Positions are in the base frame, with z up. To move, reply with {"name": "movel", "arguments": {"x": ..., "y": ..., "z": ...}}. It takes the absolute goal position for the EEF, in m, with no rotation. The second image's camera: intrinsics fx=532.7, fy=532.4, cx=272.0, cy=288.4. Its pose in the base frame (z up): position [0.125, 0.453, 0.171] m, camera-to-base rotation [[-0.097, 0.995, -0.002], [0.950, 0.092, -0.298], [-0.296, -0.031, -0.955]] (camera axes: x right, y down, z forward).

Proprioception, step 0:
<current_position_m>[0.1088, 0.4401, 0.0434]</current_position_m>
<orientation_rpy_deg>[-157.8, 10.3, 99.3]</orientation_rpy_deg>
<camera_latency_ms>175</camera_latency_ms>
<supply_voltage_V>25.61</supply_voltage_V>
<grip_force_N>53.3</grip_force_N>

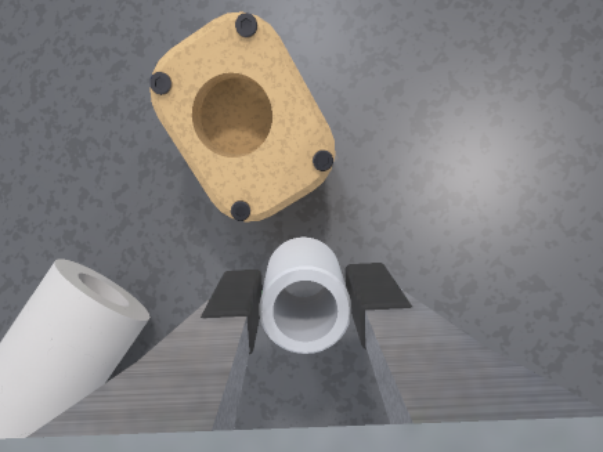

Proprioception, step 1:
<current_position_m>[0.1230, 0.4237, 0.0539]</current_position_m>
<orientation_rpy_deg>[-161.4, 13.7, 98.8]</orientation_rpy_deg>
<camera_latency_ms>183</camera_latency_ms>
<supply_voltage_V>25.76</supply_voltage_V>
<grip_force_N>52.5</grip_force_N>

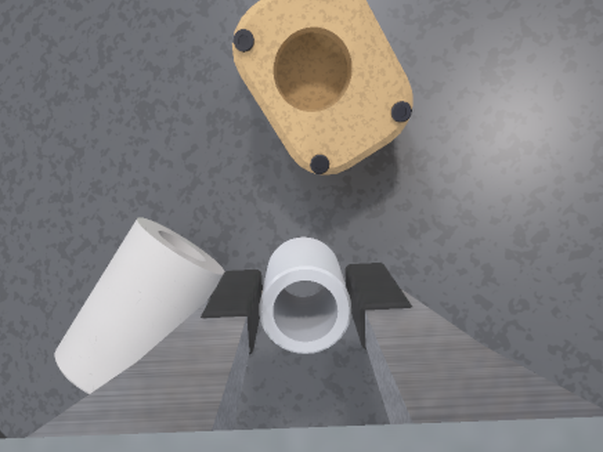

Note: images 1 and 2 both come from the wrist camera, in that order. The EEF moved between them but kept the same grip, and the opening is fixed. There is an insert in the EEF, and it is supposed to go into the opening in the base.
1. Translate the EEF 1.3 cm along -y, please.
{"name": "movel", "arguments": {"x": 0.1230, "y": 0.4107, "z": 0.0539}}
